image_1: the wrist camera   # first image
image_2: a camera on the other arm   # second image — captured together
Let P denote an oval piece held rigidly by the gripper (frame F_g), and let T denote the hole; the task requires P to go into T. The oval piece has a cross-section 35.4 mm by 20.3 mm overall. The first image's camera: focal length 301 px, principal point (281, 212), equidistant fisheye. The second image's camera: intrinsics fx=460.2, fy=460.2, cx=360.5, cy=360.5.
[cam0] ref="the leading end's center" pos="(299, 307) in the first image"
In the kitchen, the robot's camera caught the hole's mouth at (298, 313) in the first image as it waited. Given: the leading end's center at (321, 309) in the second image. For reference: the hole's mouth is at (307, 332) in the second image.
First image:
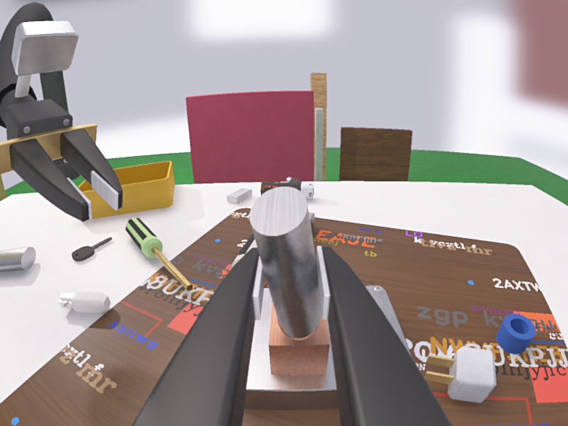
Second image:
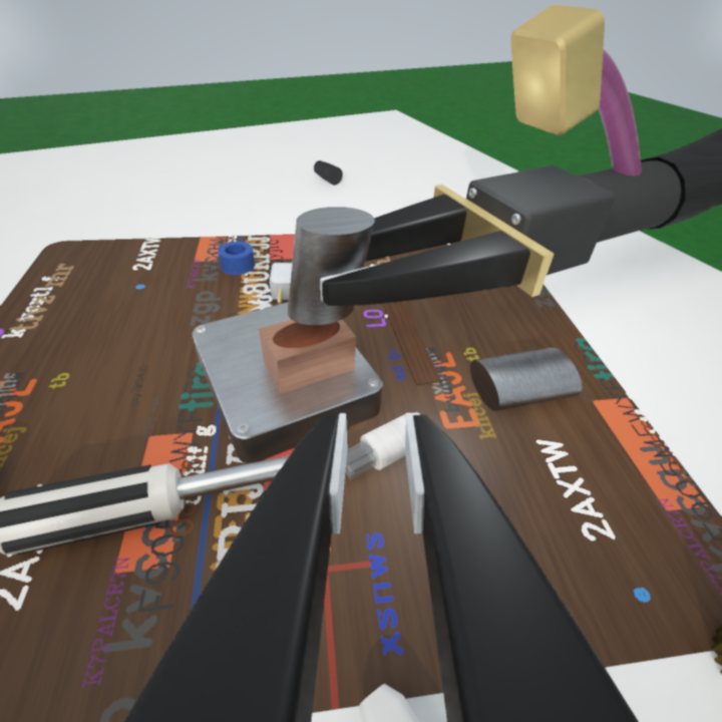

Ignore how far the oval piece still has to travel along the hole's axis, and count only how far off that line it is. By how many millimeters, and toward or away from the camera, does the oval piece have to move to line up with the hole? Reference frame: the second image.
3.2 mm toward the camera.
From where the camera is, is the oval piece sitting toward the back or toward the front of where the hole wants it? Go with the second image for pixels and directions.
back
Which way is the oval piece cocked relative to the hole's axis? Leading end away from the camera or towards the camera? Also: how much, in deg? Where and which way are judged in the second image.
away, 6 degrees
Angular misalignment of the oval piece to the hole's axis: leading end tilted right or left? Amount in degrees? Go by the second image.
left, 8 degrees
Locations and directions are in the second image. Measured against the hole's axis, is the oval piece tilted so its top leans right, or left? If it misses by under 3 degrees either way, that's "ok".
right
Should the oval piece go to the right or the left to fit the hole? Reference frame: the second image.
It should go to the left.
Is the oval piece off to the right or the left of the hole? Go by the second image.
It's off to the right.
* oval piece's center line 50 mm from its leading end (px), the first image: (278, 208)
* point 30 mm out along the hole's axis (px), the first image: (298, 262)
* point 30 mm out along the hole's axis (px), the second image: (304, 281)
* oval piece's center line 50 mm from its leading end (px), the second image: (336, 220)
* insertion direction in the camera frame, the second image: [-0.03, 0.74, 0.67]
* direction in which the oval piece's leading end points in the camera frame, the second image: [-0.19, 0.66, 0.73]
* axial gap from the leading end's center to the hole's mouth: 11.6 mm
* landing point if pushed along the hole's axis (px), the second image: (322, 327)
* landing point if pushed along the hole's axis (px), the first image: (298, 325)
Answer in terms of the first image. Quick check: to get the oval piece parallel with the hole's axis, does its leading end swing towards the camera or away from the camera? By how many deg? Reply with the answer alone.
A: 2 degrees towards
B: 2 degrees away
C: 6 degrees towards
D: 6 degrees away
C
